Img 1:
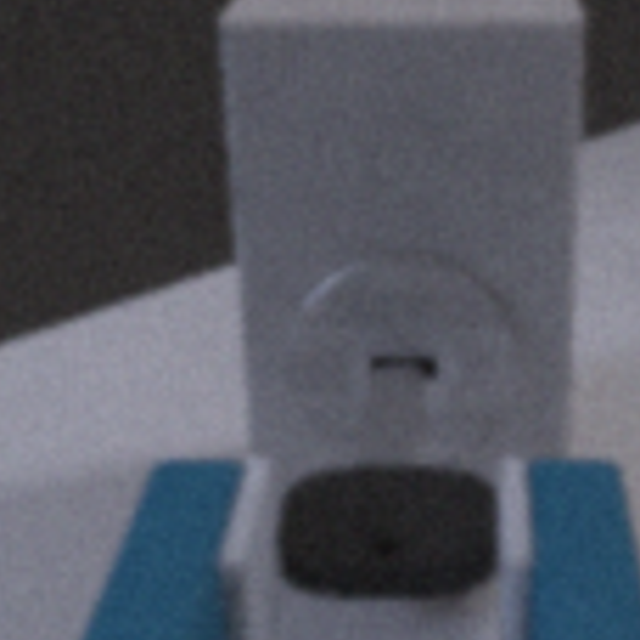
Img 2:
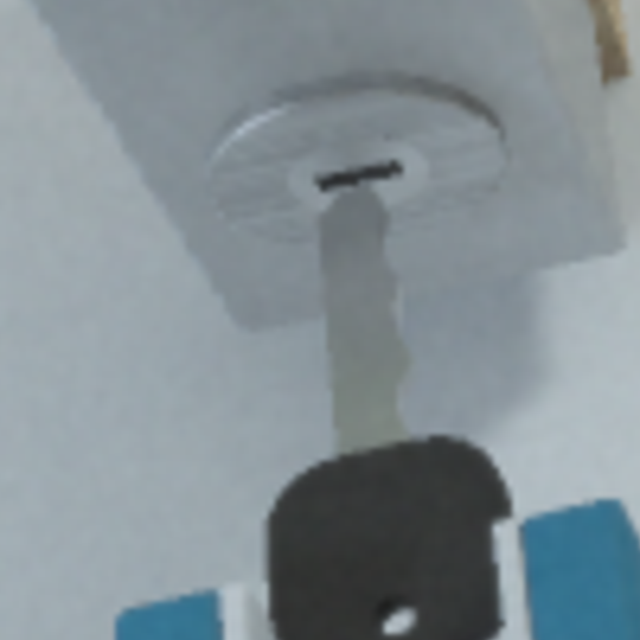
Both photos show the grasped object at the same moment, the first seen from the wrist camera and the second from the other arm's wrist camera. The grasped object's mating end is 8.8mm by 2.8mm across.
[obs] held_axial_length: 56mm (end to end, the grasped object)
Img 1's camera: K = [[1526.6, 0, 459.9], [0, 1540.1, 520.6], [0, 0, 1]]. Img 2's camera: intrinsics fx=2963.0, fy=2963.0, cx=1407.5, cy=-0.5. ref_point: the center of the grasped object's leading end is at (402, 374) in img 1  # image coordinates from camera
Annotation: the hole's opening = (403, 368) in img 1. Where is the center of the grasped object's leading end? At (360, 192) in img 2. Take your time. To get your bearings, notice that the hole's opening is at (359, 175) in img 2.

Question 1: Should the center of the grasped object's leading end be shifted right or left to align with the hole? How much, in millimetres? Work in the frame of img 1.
Right, 0.1 mm
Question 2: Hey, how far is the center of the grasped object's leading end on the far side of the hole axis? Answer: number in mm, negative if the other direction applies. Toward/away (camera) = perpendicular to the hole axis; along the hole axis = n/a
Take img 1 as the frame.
0.0
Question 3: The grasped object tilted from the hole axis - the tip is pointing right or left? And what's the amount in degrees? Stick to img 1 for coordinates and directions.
0 deg
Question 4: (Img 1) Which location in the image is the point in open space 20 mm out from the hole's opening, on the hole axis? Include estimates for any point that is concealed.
(398, 428)
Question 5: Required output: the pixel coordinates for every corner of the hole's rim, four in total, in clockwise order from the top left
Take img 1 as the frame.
(370, 357), (437, 357), (437, 378), (370, 378)
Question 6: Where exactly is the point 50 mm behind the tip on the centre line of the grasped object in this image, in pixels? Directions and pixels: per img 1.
(387, 553)
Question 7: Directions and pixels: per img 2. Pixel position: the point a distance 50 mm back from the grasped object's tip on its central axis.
(397, 609)
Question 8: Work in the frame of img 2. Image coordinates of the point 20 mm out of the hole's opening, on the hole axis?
(373, 332)
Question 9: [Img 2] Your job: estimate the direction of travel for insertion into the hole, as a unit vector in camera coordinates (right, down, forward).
[-0.26, -0.80, 0.53]
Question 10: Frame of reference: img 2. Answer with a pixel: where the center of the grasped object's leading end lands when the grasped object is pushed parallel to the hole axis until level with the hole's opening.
(358, 175)
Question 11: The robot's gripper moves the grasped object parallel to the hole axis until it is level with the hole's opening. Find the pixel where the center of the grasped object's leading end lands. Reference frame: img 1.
(403, 368)
